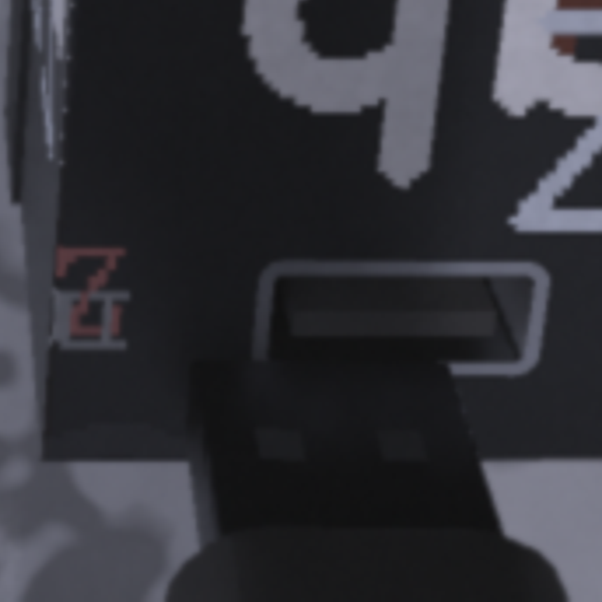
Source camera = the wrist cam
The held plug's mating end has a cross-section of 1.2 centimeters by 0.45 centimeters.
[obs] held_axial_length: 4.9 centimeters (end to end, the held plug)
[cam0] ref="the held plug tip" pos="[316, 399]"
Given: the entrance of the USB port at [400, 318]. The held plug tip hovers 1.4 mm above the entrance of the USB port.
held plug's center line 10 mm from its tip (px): [353, 564]
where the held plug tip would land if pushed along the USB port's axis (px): [311, 378]
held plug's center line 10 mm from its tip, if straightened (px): [362, 565]

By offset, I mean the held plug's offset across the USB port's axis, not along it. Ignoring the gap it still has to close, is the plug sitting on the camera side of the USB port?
No

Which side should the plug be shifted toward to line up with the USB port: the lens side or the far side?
the lens side

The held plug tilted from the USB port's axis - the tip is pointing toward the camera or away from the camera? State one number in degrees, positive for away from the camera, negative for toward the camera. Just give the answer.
1

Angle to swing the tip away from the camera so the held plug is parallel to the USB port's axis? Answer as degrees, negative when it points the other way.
-1

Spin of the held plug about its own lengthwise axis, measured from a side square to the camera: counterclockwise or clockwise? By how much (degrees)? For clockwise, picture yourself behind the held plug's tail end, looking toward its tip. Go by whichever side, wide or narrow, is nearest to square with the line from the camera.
15° clockwise

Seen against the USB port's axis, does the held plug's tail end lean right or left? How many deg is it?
2° left

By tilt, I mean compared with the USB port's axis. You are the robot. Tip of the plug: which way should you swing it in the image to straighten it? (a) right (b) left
b
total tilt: 2°
